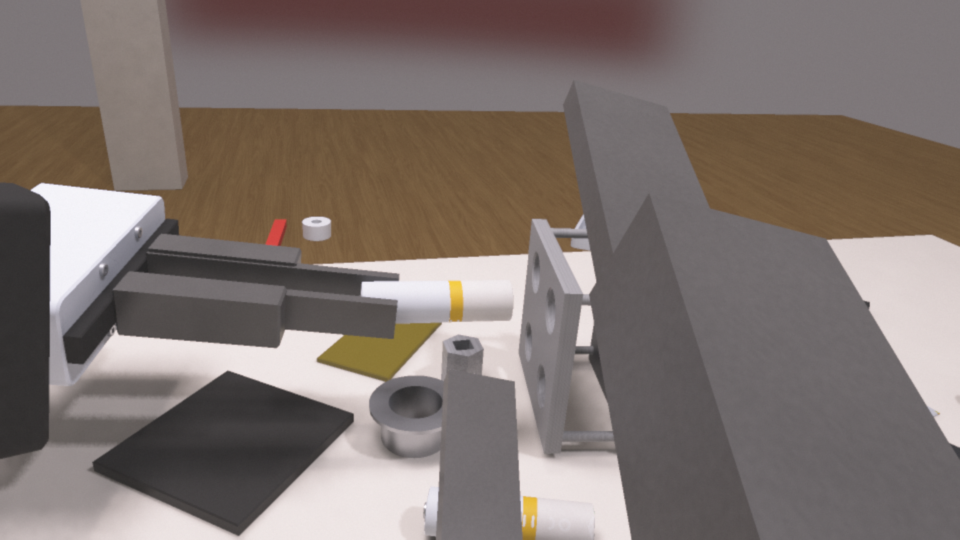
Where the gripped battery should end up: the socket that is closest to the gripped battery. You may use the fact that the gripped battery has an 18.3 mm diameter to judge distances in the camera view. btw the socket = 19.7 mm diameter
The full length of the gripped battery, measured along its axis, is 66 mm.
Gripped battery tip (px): (509, 300)
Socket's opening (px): (550, 310)
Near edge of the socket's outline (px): (554, 311)
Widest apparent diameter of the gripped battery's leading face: 41 px
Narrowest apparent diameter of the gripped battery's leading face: 8 px
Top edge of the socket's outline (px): (550, 289)
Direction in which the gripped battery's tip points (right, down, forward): [0.99, -0.01, 0.16]
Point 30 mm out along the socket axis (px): (484, 309)
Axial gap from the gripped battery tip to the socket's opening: 19.0 mm
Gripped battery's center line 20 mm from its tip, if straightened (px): (465, 299)
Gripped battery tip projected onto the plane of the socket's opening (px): (551, 301)
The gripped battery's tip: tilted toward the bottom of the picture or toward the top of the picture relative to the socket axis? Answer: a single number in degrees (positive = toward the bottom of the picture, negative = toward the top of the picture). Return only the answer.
-2
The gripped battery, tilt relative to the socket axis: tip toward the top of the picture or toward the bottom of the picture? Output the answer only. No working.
Up
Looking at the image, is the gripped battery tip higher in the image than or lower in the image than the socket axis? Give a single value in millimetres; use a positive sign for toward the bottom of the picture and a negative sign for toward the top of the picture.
-4.4
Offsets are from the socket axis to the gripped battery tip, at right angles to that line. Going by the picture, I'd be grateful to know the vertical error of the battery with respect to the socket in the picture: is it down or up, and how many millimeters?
Up, 4.4 mm
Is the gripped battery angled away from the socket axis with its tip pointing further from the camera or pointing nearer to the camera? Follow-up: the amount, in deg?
3° further
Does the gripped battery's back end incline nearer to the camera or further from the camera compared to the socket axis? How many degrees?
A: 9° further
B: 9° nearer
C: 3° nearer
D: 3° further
C
